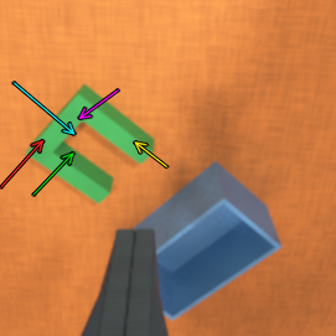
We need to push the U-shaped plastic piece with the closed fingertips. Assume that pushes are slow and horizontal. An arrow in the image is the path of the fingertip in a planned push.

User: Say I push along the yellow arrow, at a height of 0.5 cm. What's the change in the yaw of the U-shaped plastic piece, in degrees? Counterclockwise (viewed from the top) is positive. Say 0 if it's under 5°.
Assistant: 12
